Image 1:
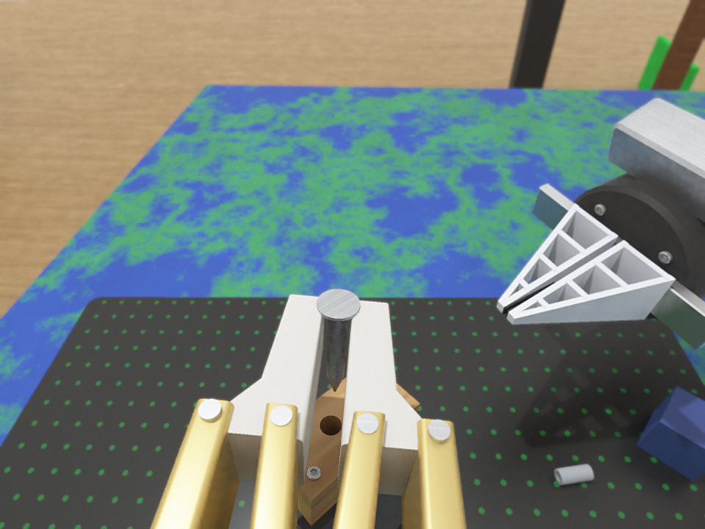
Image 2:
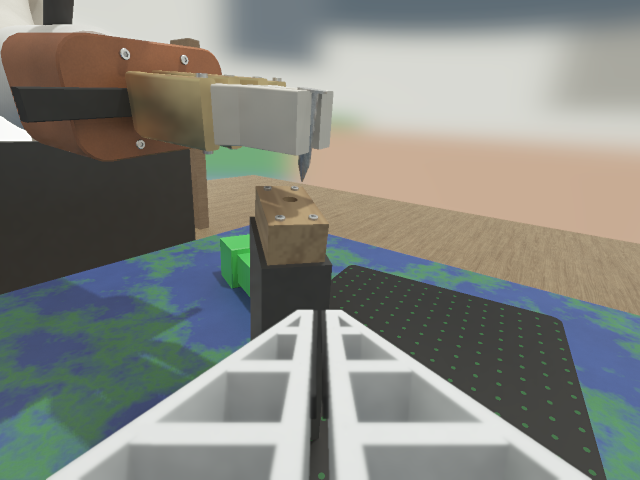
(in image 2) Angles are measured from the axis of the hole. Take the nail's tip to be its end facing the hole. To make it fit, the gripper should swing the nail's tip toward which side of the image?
Right
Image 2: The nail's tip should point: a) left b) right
b
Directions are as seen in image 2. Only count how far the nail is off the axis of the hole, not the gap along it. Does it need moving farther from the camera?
Yes.
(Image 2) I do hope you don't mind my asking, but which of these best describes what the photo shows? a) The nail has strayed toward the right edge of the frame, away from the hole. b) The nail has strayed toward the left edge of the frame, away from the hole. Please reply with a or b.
a
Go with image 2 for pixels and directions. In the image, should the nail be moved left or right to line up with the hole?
Left
